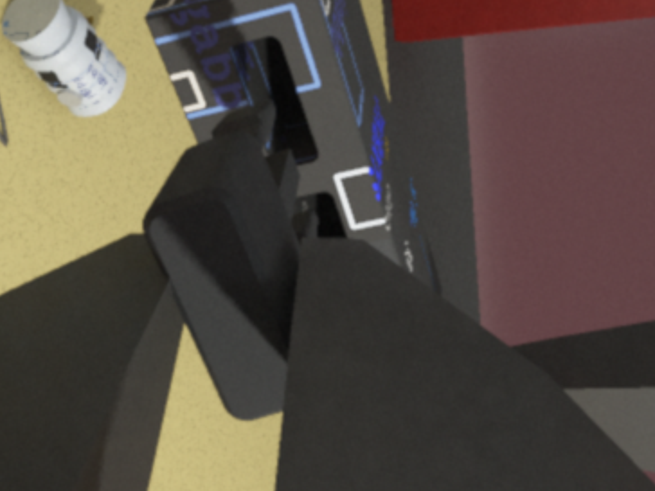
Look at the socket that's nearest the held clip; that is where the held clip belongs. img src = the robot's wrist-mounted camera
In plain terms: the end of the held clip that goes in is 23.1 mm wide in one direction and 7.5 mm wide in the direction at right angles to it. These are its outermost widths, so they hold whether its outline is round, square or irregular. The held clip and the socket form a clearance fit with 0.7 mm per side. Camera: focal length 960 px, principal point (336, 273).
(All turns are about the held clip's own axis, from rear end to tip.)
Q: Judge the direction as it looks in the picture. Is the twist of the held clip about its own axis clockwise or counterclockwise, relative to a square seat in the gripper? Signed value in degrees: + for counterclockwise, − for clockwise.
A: +21
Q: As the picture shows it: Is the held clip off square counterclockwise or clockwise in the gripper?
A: Counterclockwise
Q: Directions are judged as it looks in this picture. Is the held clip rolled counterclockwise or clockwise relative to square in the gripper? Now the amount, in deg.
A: 21° counterclockwise
